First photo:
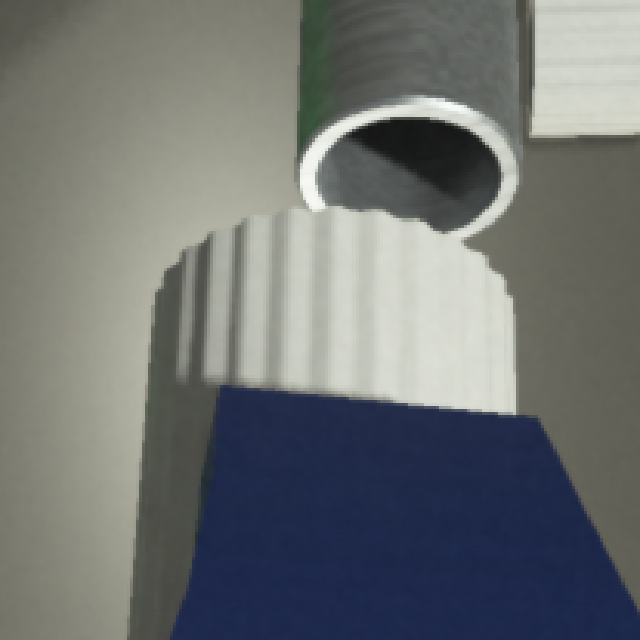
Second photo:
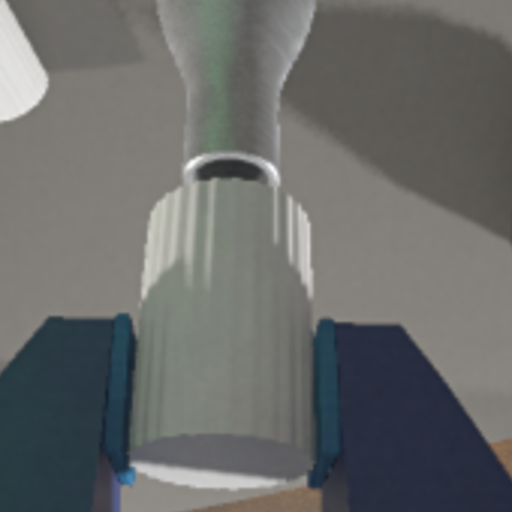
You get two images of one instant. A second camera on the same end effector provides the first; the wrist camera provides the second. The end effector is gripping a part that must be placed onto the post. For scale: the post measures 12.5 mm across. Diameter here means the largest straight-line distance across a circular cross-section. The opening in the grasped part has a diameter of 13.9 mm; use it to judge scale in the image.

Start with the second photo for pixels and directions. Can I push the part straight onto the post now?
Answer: Not yet. Shift the part 4 mm to the far side. Then slide it straight on.
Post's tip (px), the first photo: [408, 180]
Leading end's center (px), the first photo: [333, 321]
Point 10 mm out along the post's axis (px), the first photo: [408, 331]
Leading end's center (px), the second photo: [229, 228]
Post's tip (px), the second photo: [230, 183]
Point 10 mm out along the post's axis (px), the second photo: [228, 247]
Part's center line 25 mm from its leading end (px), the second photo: [221, 430]
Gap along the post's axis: 10 mm
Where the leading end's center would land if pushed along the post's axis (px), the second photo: [231, 163]
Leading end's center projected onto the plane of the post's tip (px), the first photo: [337, 171]

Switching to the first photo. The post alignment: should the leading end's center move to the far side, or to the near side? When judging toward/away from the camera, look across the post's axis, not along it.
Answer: Far side

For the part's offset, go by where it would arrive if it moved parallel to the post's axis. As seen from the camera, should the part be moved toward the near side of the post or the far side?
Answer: far
